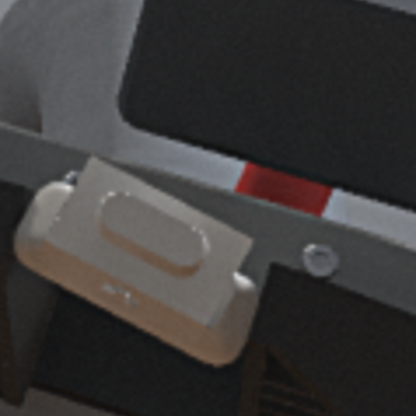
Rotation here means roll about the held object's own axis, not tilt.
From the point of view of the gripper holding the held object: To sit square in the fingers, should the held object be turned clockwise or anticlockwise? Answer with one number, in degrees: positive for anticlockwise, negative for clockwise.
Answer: -10

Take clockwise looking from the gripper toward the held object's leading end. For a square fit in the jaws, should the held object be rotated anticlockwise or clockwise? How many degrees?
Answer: clockwise, 10 degrees

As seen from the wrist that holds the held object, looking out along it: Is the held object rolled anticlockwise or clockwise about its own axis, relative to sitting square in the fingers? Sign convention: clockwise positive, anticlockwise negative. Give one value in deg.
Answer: -10

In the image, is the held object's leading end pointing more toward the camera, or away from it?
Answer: toward
